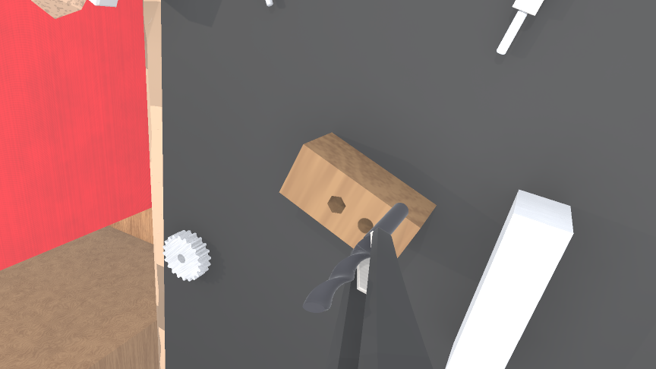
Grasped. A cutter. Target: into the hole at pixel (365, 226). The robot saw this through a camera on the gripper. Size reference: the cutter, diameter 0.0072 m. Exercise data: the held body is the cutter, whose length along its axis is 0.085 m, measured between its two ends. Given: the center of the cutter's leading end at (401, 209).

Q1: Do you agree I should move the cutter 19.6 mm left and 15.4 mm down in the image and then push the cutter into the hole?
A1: Yes. It's already straight, so go ahead.
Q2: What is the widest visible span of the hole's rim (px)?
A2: 17 px
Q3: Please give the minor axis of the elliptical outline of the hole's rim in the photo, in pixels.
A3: 14 px
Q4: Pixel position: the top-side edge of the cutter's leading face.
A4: (401, 203)
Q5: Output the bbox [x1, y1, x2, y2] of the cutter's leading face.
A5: [394, 203, 407, 215]
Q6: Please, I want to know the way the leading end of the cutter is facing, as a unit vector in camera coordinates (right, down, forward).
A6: [0.46, -0.31, 0.83]
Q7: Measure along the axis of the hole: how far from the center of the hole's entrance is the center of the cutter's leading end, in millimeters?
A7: 9.2 mm
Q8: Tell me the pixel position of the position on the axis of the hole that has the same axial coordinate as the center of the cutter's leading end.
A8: (358, 233)
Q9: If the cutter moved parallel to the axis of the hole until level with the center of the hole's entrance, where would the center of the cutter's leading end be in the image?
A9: (406, 203)
